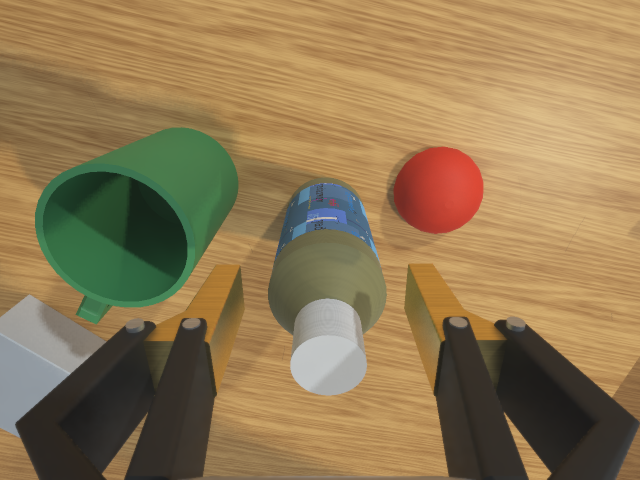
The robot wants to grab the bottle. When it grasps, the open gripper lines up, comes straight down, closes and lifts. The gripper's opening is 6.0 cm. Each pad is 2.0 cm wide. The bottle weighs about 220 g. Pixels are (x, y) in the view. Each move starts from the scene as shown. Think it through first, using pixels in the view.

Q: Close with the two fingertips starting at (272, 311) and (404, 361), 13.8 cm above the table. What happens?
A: Way in: clear.
The fingers overlap it by 1.9 cm from their tips.
Width at the pads: 2.8 cm
Once gripped, the pads press on it head-on.
Weight: about 220 g
Center of mass: (326, 255), 0.0 cm horizontally from the middle of where it's gripped
The pads can hold that.
Answer: It's held firmly, and lifts cleanly.

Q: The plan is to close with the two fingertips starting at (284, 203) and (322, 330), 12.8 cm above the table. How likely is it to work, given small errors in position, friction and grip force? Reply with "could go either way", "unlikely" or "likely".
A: Way in: a finger hits the bottle at (300, 385).
Answer: unlikely

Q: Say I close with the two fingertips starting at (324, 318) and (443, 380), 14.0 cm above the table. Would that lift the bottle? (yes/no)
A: Way in: a finger hits the bottle at (297, 346).
Answer: no
